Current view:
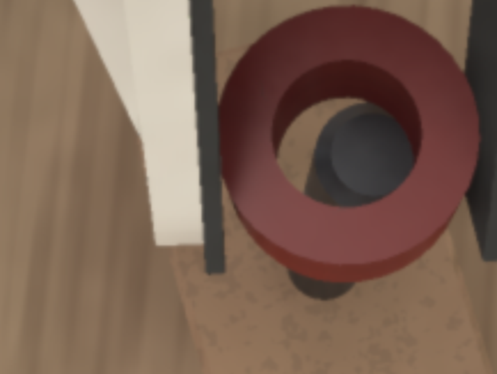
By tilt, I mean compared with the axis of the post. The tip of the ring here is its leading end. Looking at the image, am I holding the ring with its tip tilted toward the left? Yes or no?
No
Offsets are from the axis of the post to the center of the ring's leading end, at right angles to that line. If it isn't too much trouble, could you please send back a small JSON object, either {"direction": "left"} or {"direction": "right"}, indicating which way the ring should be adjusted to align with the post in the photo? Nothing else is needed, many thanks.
{"direction": "right"}
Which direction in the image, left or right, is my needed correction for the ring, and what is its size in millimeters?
Right, 2.1 mm
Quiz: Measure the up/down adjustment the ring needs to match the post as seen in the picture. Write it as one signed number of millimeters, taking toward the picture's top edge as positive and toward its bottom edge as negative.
+1.0 mm
